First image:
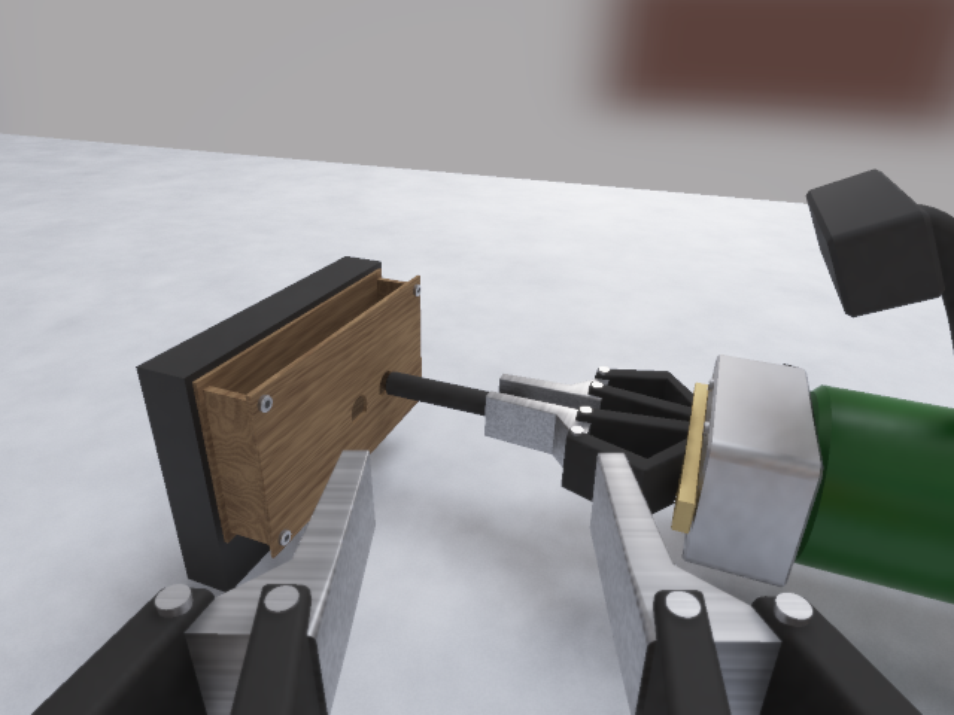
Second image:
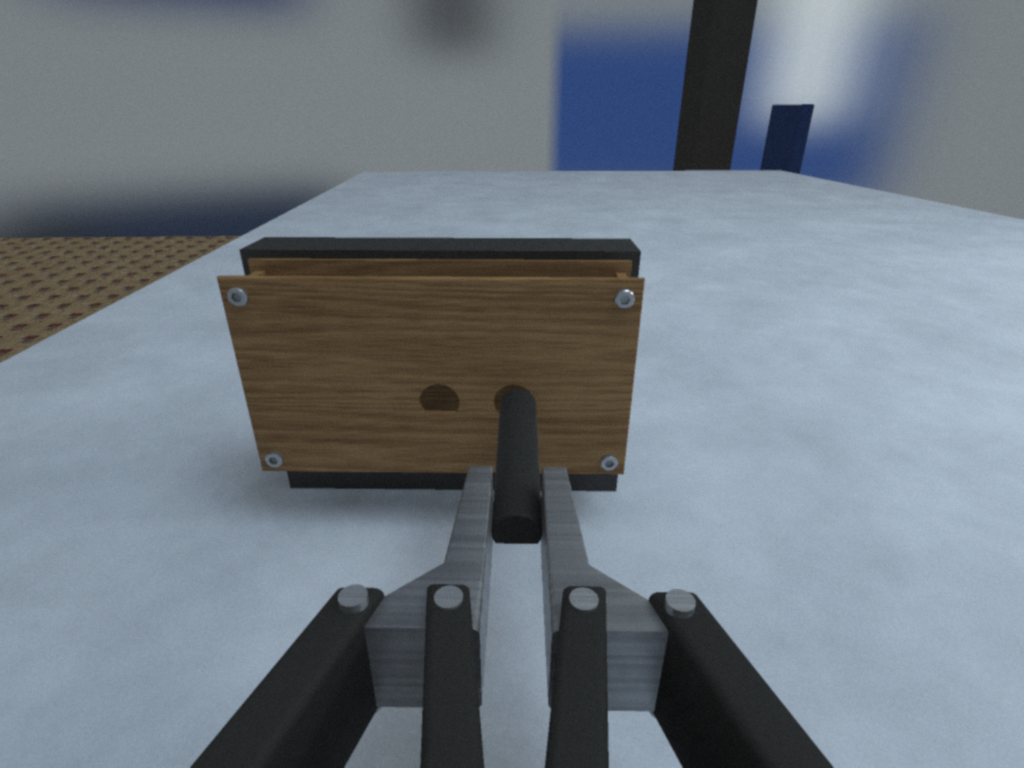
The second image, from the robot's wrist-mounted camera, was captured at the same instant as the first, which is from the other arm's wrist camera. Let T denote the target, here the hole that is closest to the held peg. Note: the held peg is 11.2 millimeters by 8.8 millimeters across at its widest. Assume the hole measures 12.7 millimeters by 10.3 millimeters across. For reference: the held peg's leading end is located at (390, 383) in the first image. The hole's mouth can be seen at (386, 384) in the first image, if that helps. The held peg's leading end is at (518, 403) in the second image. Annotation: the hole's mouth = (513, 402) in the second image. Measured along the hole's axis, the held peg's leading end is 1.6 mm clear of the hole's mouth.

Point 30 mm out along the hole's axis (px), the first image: (447, 398)
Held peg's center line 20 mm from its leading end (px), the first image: (431, 392)
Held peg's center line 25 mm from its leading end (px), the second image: (517, 447)
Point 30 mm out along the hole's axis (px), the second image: (512, 456)
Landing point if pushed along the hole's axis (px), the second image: (518, 401)
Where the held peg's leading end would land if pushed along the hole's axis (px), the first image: (387, 382)

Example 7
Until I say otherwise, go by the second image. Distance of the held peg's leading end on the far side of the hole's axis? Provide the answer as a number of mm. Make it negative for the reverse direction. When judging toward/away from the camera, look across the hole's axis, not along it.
-0.5

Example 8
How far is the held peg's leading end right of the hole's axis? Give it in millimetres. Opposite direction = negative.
+1.4

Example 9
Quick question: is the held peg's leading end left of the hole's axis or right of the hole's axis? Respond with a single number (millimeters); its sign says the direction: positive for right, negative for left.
+1.4
